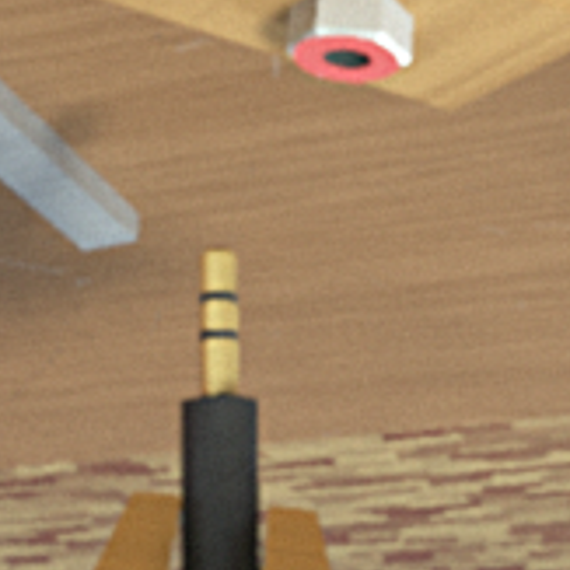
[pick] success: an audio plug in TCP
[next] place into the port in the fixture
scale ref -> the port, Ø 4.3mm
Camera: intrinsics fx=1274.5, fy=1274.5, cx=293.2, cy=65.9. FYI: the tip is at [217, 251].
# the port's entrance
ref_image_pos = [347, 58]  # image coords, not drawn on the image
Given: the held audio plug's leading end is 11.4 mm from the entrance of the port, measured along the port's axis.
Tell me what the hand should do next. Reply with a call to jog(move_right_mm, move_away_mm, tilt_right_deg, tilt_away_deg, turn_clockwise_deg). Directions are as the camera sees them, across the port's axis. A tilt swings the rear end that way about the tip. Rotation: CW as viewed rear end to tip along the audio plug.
jog(9.6, -21.8, -8, -1, 0)

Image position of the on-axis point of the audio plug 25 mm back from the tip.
[220, 530]

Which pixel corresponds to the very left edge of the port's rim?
[321, 55]

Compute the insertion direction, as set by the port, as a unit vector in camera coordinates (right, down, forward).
[0.10, -0.90, 0.41]

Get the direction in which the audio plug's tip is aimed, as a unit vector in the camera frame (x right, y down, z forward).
[-0.03, -0.92, 0.40]

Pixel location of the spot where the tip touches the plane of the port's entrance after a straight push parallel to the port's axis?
[231, 139]

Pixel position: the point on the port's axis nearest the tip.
[335, 187]
